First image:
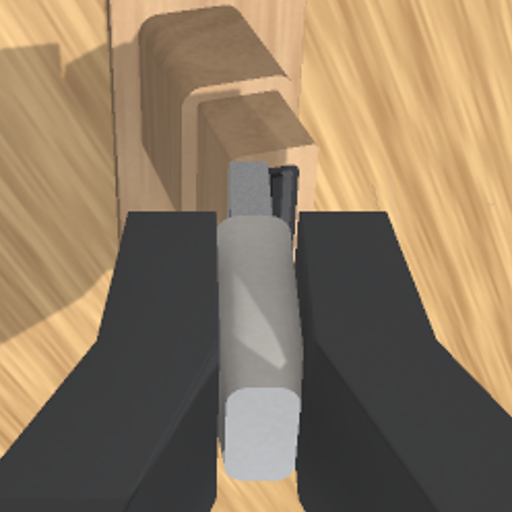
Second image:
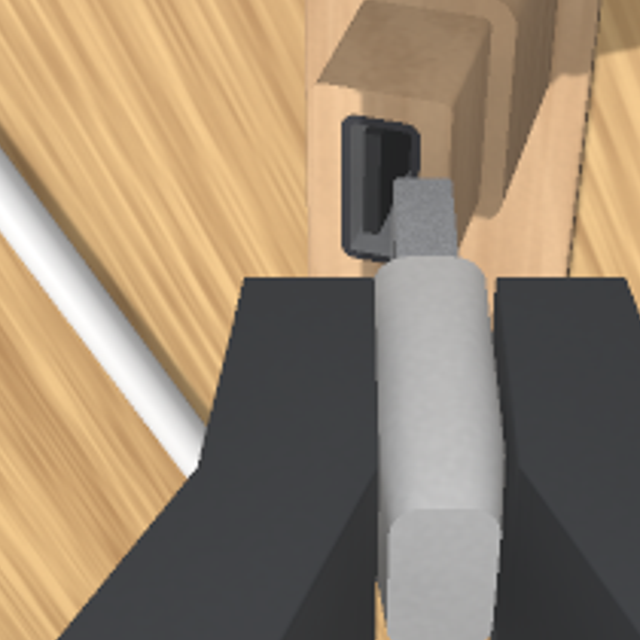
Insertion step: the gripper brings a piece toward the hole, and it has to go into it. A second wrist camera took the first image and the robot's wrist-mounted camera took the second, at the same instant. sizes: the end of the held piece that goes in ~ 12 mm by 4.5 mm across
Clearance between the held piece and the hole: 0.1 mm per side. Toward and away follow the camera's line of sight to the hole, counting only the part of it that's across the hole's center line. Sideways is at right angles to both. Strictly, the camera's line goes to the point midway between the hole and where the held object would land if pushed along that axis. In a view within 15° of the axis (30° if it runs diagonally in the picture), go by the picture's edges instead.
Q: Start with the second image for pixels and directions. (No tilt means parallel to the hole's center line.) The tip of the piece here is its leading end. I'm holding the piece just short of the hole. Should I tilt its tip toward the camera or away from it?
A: Toward the camera.
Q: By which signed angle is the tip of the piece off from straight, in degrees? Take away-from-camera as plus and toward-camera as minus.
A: +7°
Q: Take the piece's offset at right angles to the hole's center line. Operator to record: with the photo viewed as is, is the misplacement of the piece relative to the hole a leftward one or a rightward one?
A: Rightward
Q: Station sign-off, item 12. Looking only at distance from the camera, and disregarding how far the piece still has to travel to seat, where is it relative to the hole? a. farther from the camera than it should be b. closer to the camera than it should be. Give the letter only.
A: a
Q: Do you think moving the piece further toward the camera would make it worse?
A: No
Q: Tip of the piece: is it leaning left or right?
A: Left.
